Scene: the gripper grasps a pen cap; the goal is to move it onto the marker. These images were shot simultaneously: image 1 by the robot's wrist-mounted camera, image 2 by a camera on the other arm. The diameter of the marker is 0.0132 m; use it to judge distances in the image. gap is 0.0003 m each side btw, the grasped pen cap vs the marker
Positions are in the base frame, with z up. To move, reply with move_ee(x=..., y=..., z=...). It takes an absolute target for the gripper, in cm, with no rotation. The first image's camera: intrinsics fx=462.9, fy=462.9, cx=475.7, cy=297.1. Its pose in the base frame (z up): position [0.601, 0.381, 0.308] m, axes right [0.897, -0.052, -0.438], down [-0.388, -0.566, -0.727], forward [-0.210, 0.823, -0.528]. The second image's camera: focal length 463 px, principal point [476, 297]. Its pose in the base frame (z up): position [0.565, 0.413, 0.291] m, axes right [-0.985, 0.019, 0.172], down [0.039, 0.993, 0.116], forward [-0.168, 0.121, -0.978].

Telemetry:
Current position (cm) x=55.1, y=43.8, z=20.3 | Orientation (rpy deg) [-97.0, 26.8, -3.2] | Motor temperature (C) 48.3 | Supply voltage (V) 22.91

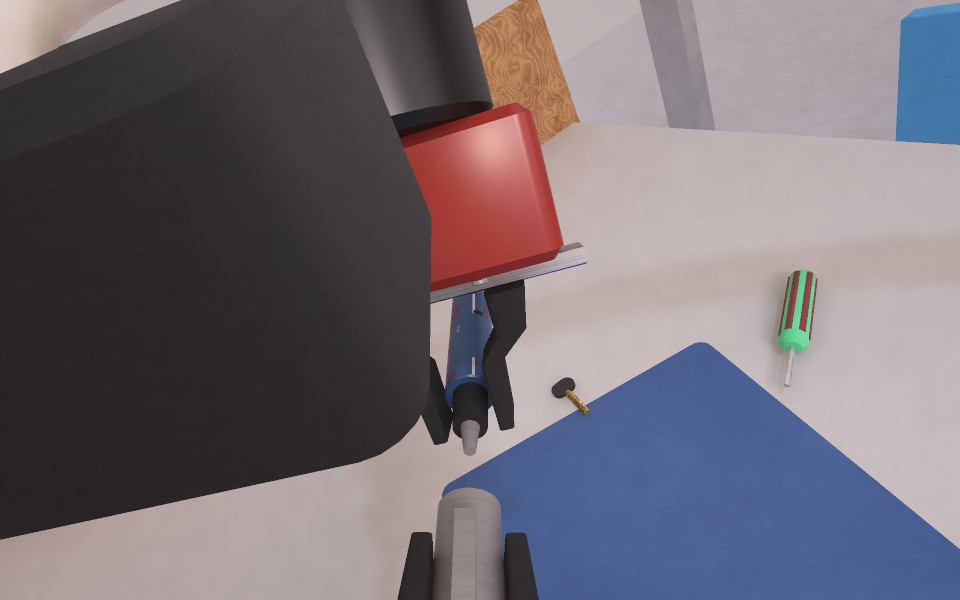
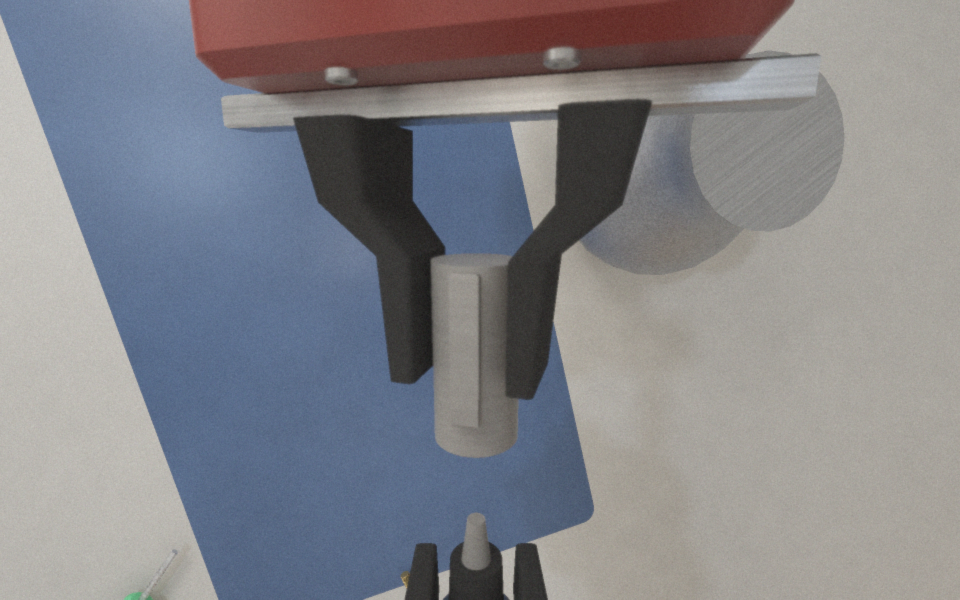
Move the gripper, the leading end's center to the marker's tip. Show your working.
Now at x=55.1, y=43.8, z=20.3
Move by x=0.0, y=2.0, z=-0.2
x: 55.1 + 0.0 = 55.1
y: 43.8 + 2.0 = 45.8
z: 20.3 - 0.2 = 20.1
Answer: move_ee(x=55.1, y=45.8, z=20.1)

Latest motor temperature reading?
48.3 C
